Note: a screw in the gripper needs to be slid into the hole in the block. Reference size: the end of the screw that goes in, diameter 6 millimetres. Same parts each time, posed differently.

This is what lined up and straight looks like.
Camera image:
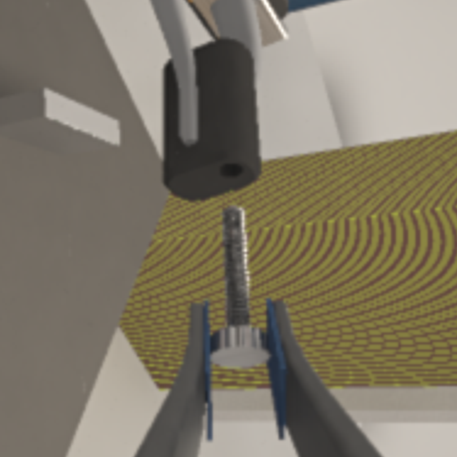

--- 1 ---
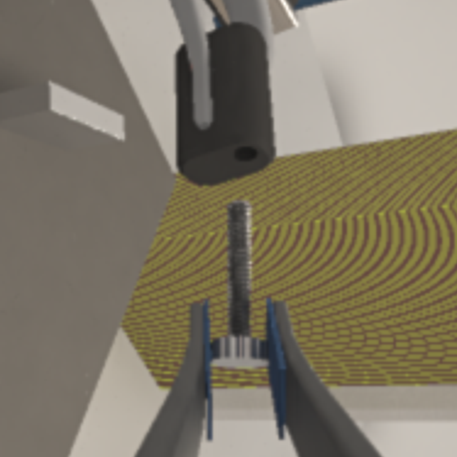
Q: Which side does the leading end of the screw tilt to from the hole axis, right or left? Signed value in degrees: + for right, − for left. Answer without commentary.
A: +3

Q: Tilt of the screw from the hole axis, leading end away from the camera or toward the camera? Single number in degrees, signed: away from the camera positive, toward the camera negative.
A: -11

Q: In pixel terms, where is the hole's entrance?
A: (245, 154)

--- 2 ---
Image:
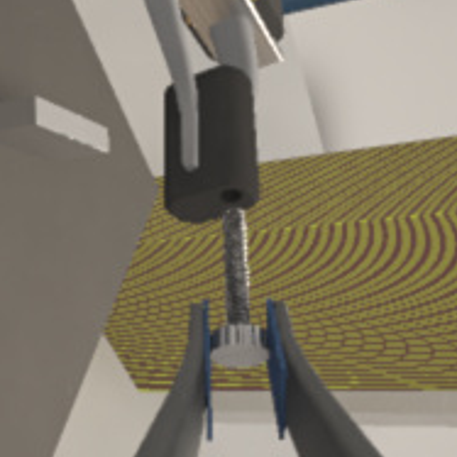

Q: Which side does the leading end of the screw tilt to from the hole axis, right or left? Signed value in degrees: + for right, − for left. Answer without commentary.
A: 0

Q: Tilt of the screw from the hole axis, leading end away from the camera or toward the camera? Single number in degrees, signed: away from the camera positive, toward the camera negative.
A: +2

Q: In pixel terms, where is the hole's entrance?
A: (230, 195)
